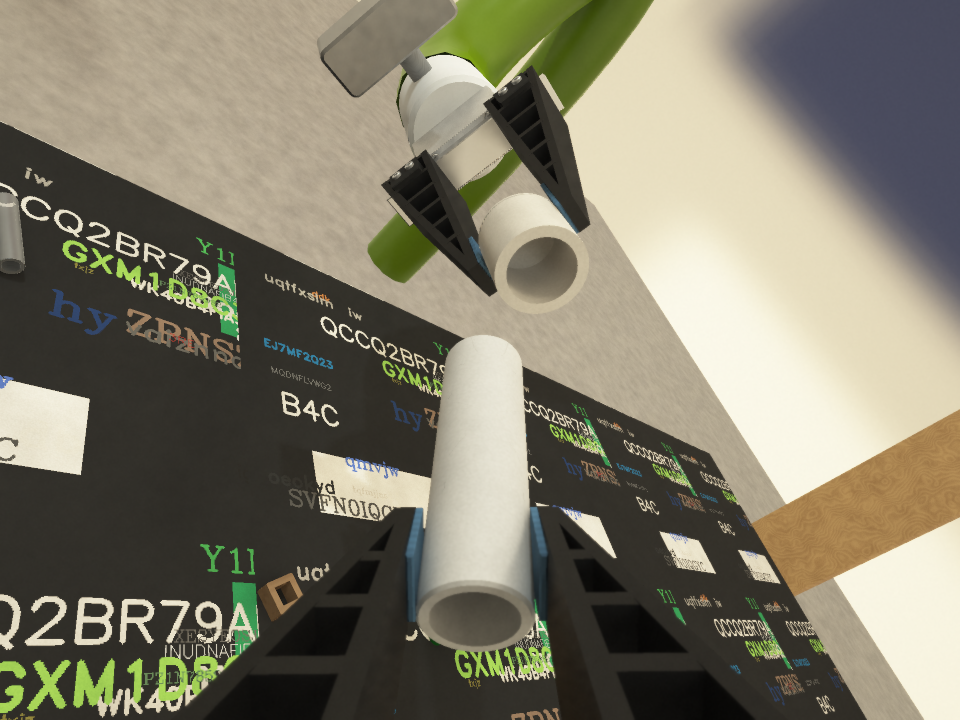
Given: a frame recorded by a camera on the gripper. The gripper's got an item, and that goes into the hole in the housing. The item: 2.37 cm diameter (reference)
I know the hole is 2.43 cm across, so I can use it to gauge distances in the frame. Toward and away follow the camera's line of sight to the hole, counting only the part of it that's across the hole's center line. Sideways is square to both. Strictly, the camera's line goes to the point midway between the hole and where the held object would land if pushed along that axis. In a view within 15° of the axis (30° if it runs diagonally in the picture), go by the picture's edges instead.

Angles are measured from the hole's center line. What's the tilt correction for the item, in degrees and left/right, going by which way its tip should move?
11° left
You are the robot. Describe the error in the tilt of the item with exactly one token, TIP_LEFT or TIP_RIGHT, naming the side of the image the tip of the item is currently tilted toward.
TIP_RIGHT
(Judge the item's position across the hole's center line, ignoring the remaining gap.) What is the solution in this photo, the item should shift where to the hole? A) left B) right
B
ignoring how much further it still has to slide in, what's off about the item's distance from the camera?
it's too far
